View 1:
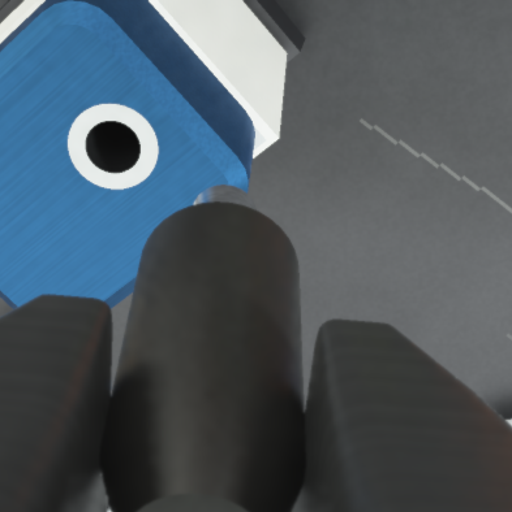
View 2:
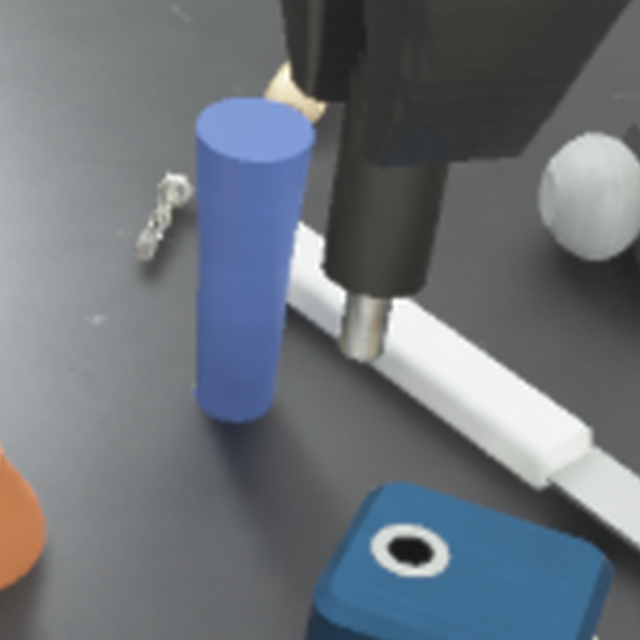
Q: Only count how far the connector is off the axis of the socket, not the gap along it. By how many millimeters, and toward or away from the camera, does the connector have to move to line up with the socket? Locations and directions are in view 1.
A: 7.0 mm away from the camera.
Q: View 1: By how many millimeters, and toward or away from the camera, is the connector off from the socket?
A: 7.0 mm toward the camera.
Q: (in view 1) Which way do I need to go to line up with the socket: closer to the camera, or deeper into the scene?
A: Deeper into the scene.
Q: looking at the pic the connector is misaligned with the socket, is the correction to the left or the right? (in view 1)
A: to the left
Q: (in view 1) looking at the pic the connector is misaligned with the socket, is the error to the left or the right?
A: to the right
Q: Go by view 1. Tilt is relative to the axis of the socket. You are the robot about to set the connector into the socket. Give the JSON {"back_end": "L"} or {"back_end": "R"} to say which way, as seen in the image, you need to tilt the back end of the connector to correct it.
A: {"back_end": "L"}
